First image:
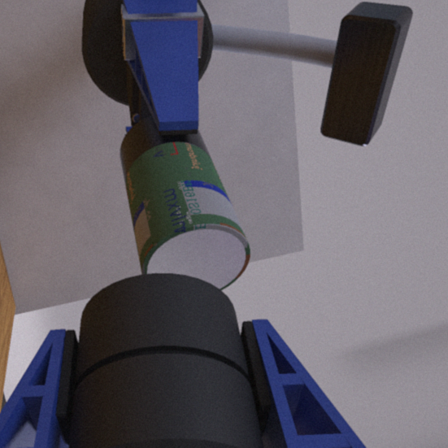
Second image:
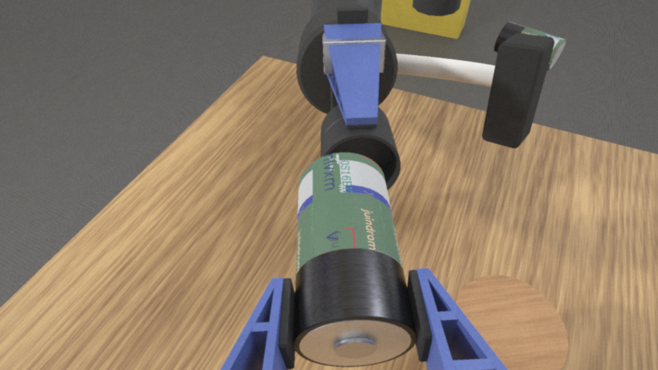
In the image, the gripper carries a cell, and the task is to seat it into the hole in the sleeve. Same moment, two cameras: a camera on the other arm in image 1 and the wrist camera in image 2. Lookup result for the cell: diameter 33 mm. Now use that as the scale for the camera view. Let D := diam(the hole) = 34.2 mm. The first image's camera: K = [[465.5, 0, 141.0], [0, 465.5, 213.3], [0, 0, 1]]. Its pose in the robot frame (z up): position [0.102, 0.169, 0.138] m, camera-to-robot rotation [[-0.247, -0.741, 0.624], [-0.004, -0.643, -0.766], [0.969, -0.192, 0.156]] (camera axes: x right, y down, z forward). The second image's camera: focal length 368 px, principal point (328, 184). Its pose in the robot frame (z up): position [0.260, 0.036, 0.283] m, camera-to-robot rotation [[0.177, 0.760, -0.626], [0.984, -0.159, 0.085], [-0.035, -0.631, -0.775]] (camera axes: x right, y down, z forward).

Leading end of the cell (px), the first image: (196, 265)
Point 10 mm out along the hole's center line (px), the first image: (156, 291)
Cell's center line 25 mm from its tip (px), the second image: (346, 237)
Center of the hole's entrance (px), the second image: (360, 169)
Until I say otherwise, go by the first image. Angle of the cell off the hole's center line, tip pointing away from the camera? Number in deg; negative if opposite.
+1
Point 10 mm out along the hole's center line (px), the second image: (362, 182)
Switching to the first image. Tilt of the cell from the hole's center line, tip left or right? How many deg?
7° right
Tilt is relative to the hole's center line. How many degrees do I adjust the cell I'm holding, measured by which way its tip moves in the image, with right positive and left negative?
-7°
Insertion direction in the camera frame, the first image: [0.02, 0.66, -0.75]
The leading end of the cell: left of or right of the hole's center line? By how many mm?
12 mm right
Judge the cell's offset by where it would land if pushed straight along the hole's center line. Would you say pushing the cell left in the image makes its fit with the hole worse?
No
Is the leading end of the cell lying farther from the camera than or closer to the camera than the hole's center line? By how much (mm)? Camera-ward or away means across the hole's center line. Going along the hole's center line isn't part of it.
11 mm farther
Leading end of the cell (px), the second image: (341, 184)
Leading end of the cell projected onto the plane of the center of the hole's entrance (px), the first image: (208, 344)
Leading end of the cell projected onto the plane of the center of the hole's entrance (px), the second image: (339, 147)
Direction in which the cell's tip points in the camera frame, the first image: [0.14, 0.66, -0.74]
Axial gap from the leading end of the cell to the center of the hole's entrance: 27 mm
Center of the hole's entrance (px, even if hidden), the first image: (158, 324)
